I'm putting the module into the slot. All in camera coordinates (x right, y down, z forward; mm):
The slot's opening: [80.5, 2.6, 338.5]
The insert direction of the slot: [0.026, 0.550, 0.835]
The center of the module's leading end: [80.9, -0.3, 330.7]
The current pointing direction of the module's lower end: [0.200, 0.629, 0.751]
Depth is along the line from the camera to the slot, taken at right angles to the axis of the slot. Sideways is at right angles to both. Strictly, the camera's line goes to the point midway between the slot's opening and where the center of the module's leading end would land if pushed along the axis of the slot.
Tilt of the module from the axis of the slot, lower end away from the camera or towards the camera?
towards

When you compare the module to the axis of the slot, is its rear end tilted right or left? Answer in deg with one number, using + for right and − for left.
-12

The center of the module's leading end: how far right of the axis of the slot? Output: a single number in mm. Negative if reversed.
+1.3

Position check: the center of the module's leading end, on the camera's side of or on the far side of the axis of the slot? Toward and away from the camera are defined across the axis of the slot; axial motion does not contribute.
camera's side
